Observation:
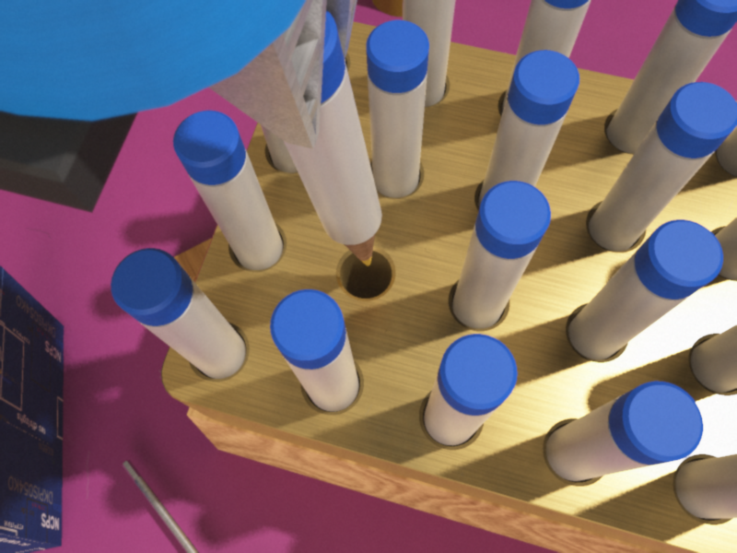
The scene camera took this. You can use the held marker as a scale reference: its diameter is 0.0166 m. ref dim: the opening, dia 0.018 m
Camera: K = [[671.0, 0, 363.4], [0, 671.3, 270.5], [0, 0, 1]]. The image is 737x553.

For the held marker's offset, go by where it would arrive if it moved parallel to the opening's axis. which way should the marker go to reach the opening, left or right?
left

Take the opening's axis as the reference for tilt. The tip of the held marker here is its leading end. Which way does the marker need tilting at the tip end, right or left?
Left

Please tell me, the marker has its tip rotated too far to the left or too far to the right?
Too far to the right.

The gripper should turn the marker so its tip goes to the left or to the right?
So the tip goes to the left.
